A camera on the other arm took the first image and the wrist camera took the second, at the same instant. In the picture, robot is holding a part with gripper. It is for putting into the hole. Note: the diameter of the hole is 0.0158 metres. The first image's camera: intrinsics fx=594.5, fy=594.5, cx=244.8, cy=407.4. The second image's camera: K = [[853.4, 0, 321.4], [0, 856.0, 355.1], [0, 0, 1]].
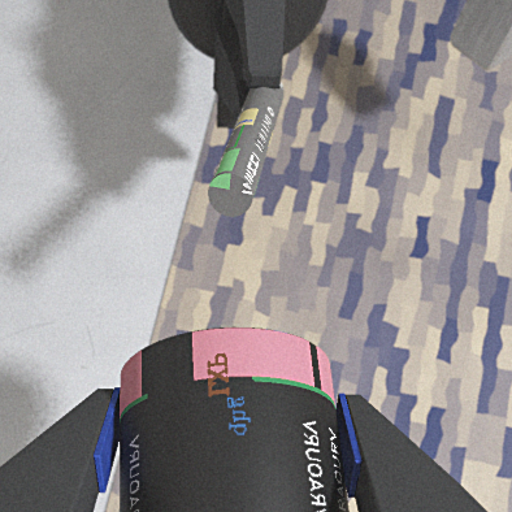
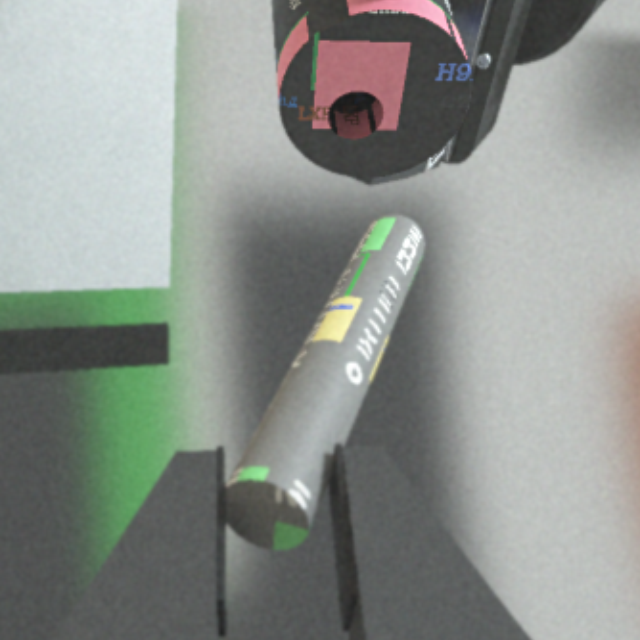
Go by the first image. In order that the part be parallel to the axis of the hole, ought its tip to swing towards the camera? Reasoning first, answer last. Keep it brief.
Tip at (230, 195)
50 mm back along its center line: (253, 130)
If it were straight, that would be at (221, 73)
The difference has a component of 47.1 px away from the camera
At about 2.43 px/mm, that's 47.1 / 2.43 = 19.4 mm
Its tail end leans asin(19.4 / 50) = 23° that way, so its tip points towards the camera
Final answer: no
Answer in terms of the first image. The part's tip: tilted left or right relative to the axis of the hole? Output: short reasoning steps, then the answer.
Tip at (230, 195)
50 mm back along its center line: (253, 130)
If it were straight, that would be at (221, 73)
The difference has a component of 31.3 px right
At about 2.91 px/mm, that's 31.3 / 2.91 = 10.8 mm
Its tail end leans asin(10.8 / 50) = 12° that way, so its tip points left
Final answer: left
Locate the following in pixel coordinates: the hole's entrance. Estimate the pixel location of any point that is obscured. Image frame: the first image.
(208, 385)
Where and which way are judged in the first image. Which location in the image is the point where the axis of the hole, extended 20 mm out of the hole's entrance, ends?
(204, 318)
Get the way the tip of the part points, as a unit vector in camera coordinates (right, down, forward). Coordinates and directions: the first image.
[-0.15, 0.71, -0.69]
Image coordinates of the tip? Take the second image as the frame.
(395, 242)
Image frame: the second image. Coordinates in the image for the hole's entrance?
(355, 115)
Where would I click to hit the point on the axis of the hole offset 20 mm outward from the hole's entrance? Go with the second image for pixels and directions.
(363, 161)
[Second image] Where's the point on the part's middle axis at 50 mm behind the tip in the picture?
(335, 365)
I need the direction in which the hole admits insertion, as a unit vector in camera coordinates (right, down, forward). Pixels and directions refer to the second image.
[-0.08, -0.78, 0.63]
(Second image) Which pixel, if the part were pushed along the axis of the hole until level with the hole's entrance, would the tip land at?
(365, 85)
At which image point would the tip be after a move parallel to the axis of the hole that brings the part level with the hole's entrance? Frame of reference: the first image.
(244, 381)
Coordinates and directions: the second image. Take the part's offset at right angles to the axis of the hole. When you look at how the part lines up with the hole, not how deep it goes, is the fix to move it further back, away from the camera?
Yes
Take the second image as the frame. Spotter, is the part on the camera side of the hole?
Yes
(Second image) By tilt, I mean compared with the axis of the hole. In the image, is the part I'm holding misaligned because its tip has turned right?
Yes
